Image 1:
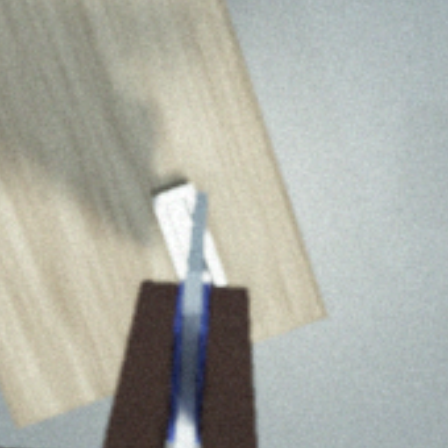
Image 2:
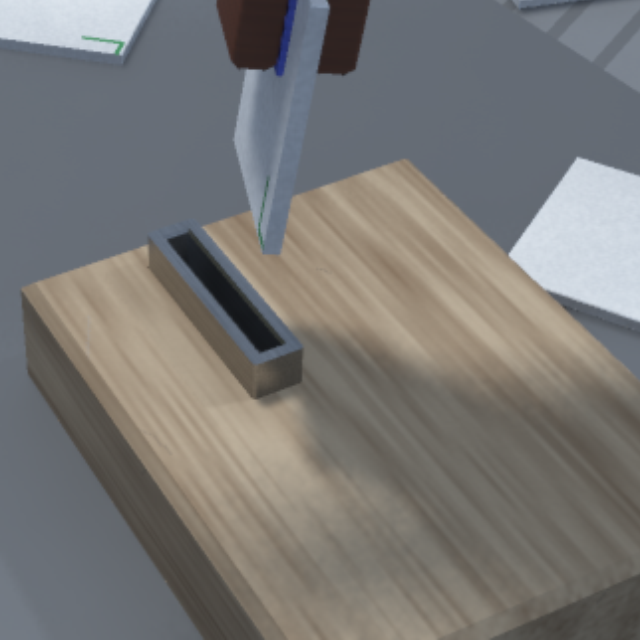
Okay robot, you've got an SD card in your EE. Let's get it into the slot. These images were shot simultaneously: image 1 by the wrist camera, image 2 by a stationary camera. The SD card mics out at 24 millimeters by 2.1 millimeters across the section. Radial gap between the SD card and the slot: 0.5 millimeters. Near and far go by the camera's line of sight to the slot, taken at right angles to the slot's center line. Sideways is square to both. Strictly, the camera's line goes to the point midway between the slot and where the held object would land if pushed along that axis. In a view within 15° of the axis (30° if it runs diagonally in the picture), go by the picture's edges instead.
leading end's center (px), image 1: [197, 267]
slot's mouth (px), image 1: [198, 268]
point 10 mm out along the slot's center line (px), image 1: [206, 288]
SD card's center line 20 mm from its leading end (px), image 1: [192, 325]
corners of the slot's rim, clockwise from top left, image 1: [167, 205], [184, 199], [229, 329], [213, 335]
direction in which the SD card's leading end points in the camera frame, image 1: [0.07, -0.21, 0.97]
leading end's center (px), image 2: [255, 196]
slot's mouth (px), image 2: [222, 287]
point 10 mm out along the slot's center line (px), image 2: [222, 226]
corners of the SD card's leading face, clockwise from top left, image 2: [233, 141], [250, 142], [280, 256], [261, 255]
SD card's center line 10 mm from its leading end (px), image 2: [269, 124]
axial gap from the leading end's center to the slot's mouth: 19.7 mm
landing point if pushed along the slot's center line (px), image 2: [253, 321]
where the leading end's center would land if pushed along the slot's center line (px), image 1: [183, 230]

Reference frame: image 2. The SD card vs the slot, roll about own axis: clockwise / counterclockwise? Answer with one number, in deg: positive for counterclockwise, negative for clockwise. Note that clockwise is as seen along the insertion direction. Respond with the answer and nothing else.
-21.5

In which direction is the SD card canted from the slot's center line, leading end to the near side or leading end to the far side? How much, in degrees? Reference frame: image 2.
4.6° to the near side

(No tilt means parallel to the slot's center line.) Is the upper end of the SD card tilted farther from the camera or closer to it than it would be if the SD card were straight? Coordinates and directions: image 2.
farther

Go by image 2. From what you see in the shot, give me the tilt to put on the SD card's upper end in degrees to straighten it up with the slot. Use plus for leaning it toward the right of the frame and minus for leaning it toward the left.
-8.2°

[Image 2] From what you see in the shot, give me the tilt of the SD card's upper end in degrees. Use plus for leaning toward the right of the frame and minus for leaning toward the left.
8.2°

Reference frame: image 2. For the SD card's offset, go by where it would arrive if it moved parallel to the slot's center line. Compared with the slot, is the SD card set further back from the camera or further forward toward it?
Further forward
